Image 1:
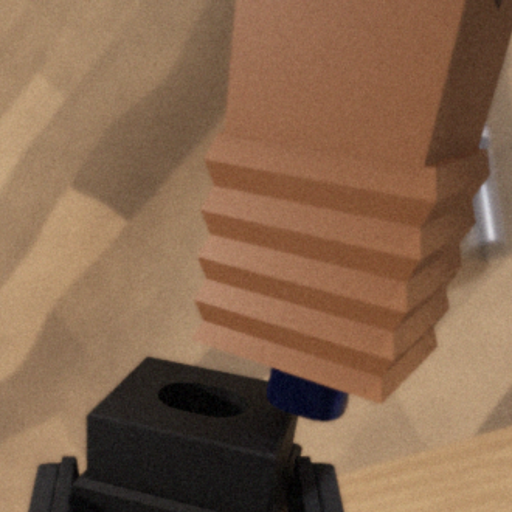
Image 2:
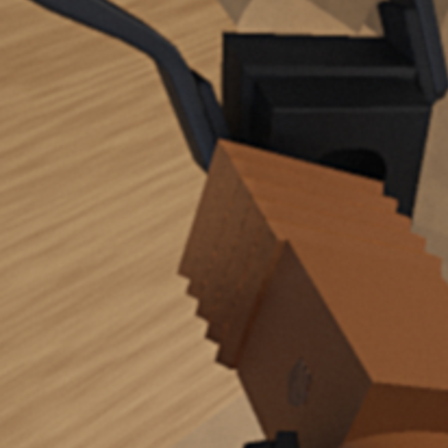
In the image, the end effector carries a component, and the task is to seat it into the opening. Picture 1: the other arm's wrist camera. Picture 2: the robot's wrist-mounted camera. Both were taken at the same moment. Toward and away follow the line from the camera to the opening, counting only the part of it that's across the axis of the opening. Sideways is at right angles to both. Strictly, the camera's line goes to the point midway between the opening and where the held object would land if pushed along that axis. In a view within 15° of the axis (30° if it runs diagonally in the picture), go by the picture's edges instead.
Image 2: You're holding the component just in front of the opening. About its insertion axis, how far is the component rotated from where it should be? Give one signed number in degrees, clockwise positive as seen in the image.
+17°
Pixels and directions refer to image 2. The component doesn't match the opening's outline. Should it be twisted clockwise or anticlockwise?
anticlockwise
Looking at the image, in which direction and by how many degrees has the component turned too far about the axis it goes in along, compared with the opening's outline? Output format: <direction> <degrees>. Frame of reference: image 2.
clockwise 17
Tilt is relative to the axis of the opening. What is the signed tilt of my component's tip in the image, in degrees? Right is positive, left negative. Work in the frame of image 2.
-2°
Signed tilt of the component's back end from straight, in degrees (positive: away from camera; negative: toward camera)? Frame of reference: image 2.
-2°
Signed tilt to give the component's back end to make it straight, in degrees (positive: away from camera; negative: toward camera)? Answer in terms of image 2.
+2°
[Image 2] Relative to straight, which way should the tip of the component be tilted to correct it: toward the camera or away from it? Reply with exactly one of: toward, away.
toward
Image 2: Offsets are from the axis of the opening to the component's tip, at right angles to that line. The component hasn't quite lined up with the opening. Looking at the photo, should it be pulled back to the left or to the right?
It should be pulled back to the right.
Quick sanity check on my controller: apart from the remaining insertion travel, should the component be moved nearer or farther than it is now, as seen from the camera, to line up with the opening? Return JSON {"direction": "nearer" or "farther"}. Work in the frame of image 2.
{"direction": "farther"}
